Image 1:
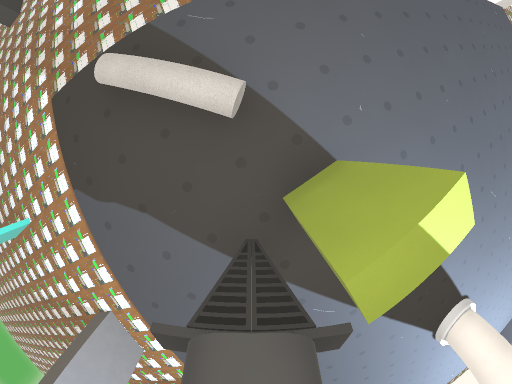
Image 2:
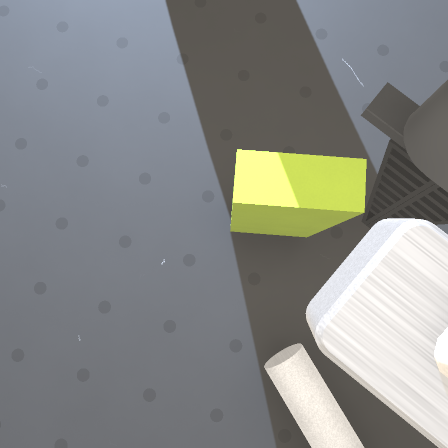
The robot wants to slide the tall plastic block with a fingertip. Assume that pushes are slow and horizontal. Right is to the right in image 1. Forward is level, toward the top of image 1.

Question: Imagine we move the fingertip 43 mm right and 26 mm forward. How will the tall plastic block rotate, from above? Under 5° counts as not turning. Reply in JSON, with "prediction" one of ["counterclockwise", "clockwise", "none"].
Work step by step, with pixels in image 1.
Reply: The push goes from (251, 246) to (308, 212).
In image 1, it goes mostly right.
The center of mass is at (349, 207). Projected to the push's height, it's at (322, 192).
The push's line passes below the center of mass.
Pushing right, below the center of mass, turns it counterclockwise.
Answer: {"prediction": "counterclockwise"}
